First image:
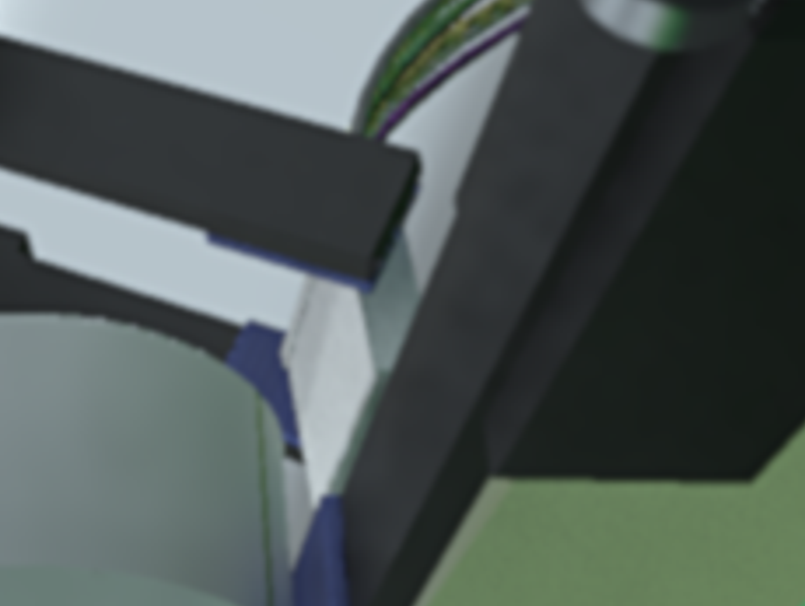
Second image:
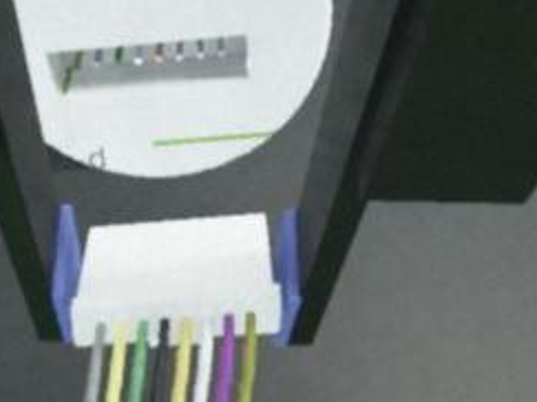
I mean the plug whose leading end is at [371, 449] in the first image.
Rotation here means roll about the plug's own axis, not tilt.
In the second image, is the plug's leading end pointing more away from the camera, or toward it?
away
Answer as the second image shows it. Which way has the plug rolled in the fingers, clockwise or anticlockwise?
anticlockwise
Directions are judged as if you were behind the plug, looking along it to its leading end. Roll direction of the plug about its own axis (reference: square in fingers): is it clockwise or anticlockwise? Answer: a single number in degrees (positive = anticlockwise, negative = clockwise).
7
